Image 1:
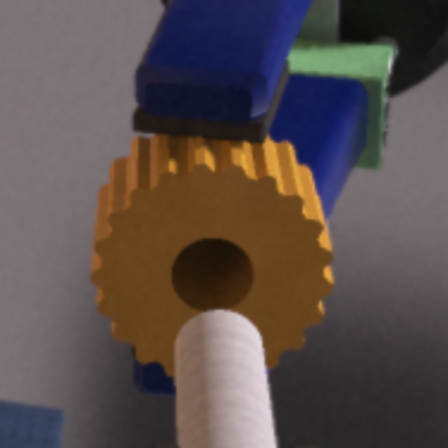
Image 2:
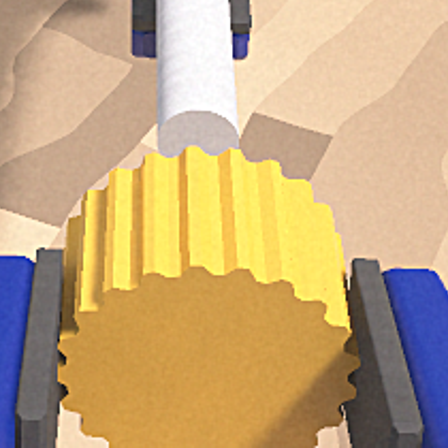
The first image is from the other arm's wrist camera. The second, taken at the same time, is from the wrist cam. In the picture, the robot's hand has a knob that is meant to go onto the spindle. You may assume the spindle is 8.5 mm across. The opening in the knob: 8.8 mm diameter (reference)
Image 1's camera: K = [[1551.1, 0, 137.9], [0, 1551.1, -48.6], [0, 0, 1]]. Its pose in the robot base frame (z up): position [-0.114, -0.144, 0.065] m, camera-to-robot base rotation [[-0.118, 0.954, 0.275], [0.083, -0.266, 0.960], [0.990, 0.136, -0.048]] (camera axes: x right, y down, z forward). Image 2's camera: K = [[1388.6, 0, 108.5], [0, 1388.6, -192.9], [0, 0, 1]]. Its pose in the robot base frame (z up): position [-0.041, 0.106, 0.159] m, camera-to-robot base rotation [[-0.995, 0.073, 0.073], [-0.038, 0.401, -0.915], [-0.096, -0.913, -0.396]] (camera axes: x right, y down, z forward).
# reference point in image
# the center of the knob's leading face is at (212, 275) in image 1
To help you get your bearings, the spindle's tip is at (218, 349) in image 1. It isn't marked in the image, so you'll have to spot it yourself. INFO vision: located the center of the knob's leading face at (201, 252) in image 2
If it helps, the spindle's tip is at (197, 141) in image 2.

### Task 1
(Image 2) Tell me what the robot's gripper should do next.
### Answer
It's lined up and straight, so slide it straight on.
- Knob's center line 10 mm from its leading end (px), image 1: (209, 232)
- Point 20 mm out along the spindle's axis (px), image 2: (203, 294)
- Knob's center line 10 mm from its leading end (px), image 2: (204, 339)
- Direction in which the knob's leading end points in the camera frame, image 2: [0.03, -0.47, 0.88]
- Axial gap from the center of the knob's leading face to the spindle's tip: 15.1 mm
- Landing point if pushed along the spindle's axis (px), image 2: (197, 141)
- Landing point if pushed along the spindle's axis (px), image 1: (218, 349)
